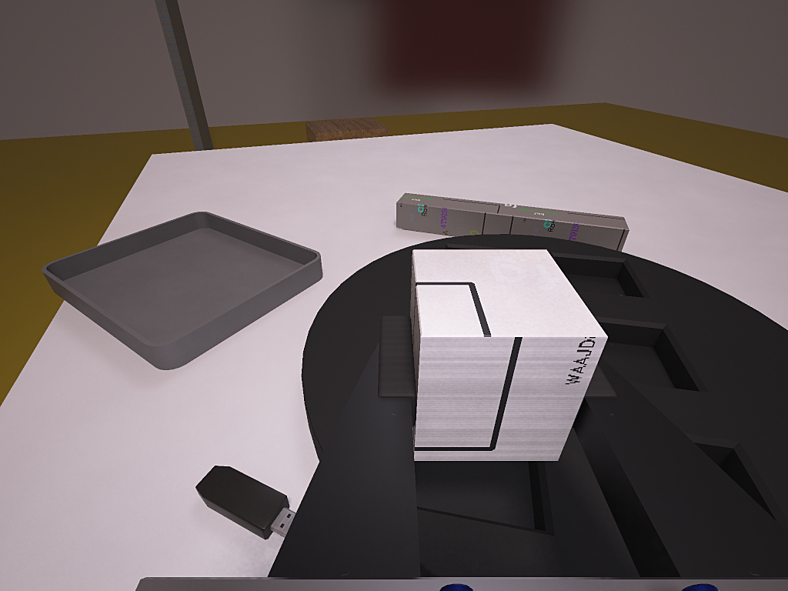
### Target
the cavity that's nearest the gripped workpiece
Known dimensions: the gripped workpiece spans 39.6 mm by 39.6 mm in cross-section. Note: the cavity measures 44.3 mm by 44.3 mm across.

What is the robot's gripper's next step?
Twist the gripped workpiece 11.0 deg clockwise, as seen from its top. Shift the gripped workpiece 4 mm to the right and 4 mm further from the camera. Then slide it straight in.
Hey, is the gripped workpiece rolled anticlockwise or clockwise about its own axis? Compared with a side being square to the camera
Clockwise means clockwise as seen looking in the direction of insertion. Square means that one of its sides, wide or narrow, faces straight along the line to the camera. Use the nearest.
anticlockwise
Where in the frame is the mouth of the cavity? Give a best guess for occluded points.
(475, 453)
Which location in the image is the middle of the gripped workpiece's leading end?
(473, 405)
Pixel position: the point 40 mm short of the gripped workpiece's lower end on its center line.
(491, 301)
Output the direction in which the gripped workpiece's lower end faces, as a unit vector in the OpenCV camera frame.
[0.00, 0.82, 0.57]
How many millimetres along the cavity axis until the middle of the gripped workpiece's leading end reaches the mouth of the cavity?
29 mm
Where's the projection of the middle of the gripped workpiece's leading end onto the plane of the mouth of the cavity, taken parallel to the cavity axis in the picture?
(463, 459)
